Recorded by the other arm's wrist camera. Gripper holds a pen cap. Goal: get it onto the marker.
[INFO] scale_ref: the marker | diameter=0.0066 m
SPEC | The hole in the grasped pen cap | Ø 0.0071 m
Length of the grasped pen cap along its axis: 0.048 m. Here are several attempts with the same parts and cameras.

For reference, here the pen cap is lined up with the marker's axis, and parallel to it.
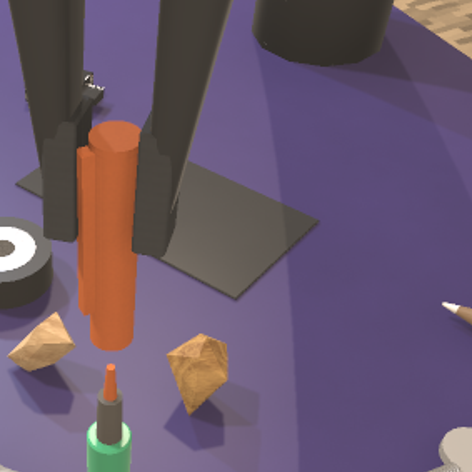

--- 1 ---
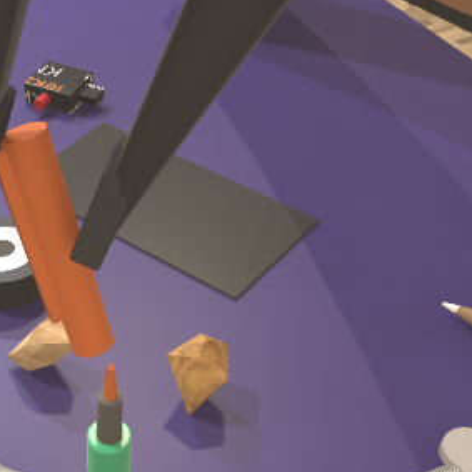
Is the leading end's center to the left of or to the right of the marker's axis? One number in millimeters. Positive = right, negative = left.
-3.8
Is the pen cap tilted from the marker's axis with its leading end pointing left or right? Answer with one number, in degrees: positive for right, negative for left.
16
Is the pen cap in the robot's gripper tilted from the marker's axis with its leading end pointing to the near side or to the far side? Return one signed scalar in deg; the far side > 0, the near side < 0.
-13
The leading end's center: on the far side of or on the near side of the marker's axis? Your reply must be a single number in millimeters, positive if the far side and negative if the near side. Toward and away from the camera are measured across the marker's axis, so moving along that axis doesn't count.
-0.1
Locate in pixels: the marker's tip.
(110, 367)

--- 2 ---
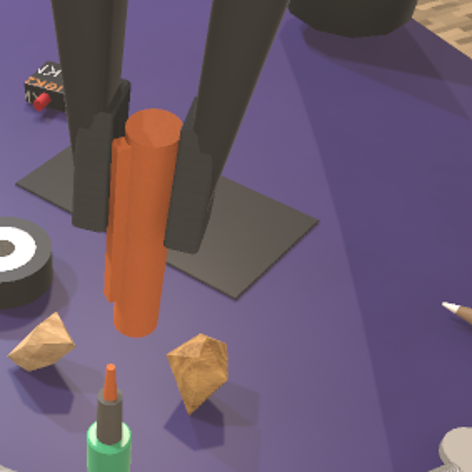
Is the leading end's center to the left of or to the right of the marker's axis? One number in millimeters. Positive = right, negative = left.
4.9
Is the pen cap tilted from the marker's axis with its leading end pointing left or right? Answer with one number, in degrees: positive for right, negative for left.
-2
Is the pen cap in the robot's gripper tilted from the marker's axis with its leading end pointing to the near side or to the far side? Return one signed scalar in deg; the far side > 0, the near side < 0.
6
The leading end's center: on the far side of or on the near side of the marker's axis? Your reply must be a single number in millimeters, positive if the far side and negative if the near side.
-0.7
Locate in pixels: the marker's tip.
(110, 367)

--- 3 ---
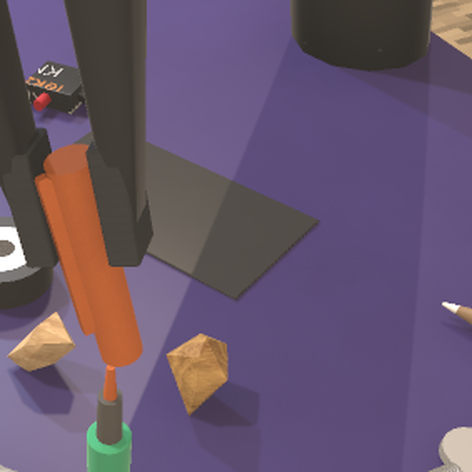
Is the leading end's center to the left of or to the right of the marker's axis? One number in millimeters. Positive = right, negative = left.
2.4
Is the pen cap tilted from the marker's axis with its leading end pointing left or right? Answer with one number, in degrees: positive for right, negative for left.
13
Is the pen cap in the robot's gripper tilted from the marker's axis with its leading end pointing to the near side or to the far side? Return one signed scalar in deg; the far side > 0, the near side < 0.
-2
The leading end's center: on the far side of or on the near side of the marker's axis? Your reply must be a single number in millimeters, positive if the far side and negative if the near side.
-0.7
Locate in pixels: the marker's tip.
(110, 367)

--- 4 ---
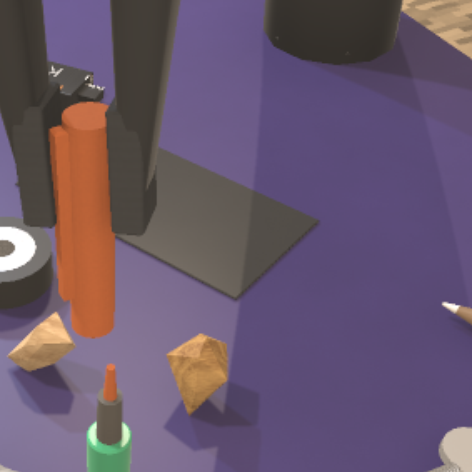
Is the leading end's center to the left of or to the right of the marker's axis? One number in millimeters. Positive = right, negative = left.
-4.0
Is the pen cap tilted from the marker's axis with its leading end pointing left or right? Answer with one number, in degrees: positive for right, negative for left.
1
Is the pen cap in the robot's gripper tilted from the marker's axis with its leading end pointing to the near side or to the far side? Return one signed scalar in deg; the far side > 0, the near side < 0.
-2
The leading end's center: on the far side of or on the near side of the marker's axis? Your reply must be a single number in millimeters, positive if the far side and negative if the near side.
2.9
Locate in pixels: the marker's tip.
(110, 367)

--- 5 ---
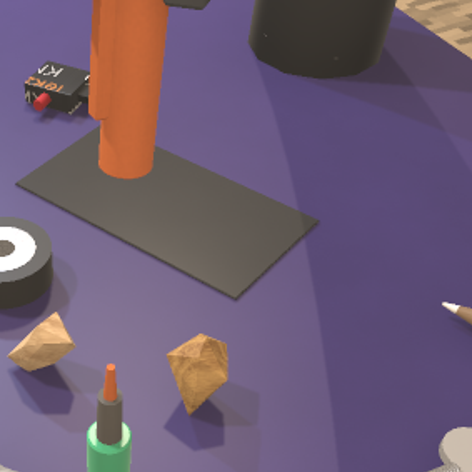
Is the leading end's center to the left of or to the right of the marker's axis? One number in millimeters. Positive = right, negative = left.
1.8
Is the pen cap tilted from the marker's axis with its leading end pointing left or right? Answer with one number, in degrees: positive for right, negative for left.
-2
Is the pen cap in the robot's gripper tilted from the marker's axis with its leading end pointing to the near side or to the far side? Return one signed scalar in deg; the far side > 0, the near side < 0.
-6
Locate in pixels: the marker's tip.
(110, 367)

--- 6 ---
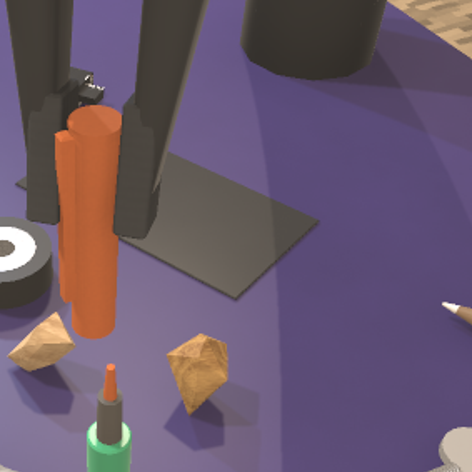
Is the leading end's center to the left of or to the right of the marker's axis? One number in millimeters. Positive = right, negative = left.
-3.9
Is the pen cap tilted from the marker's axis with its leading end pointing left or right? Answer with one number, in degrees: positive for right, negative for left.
-1
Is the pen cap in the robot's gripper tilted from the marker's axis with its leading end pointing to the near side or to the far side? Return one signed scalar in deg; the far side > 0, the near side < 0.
0
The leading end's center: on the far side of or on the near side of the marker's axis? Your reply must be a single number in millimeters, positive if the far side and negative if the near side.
1.6
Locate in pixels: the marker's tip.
(110, 367)
